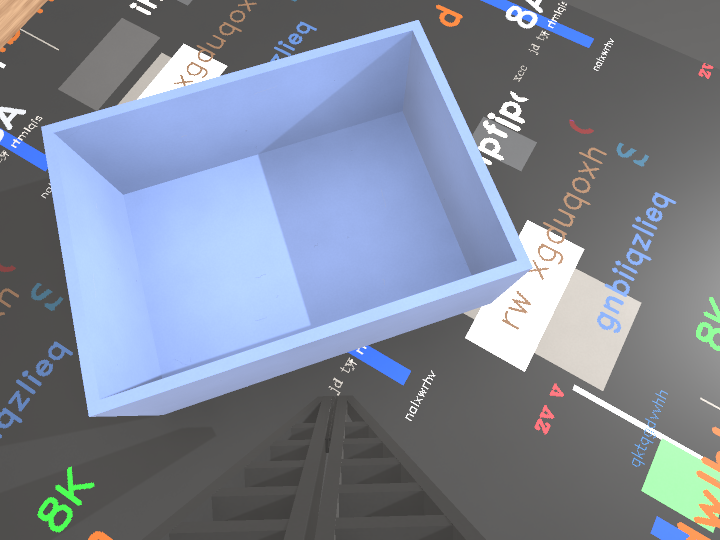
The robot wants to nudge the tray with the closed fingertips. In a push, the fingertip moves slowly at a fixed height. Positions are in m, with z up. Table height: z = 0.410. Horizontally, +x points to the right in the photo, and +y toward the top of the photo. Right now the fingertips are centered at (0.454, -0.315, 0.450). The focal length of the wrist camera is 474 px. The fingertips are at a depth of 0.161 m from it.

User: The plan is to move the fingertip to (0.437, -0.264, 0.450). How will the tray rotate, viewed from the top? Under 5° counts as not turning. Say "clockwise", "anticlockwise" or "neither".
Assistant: neither

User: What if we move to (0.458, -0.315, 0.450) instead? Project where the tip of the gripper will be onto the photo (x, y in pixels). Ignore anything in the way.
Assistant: (348, 401)

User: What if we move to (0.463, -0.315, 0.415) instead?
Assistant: (363, 403)

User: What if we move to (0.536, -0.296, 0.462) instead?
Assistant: (587, 339)
